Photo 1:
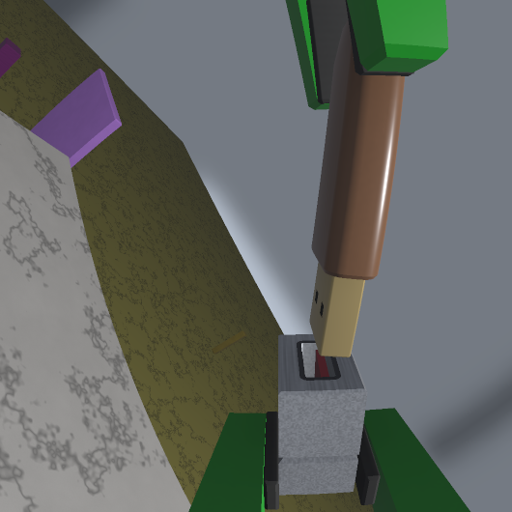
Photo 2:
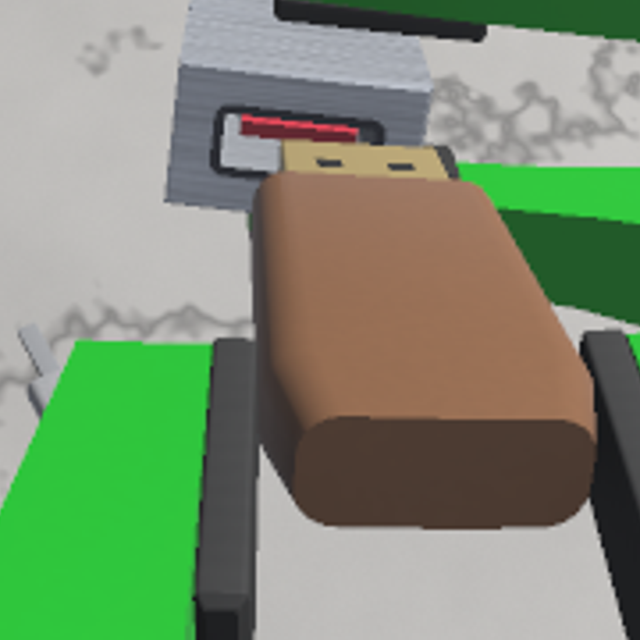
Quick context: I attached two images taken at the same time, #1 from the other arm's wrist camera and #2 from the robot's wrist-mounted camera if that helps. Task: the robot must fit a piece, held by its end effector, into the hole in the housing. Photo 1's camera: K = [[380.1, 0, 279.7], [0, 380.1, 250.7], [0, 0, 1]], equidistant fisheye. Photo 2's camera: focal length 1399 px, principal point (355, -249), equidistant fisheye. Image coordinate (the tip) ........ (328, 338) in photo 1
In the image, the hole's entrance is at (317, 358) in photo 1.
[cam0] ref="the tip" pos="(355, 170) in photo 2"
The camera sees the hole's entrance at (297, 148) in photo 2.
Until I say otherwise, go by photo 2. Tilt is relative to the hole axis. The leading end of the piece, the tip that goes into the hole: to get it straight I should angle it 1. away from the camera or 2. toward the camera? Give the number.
2
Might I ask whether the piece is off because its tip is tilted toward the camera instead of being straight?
No
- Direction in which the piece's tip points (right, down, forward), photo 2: [-0.09, -0.01, 1.00]
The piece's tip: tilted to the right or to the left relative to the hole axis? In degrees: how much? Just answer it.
Left, 2.1 deg
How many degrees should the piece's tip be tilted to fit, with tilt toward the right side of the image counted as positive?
2.1°
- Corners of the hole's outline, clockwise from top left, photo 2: (225, 113), (376, 129), (367, 181), (219, 165)
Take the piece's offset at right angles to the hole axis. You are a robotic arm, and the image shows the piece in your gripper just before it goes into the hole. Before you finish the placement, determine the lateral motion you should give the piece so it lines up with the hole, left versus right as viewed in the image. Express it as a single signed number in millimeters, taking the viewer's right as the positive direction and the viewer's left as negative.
-4.4 mm
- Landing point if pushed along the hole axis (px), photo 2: (351, 141)
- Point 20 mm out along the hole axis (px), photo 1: (320, 241)
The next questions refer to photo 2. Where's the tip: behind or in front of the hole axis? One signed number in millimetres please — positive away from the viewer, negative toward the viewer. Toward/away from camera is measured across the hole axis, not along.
-0.1
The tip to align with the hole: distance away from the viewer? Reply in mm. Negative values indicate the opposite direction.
0.1
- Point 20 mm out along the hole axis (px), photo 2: (304, 263)
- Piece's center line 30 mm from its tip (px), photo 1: (358, 136)
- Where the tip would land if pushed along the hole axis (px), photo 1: (326, 371)
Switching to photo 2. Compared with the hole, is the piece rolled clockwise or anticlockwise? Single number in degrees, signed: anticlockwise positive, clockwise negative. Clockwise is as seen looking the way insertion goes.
2.4
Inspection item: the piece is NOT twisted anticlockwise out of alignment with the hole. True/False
False
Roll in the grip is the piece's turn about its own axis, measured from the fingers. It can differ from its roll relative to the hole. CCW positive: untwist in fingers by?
+4.6°
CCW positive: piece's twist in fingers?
-4.6°
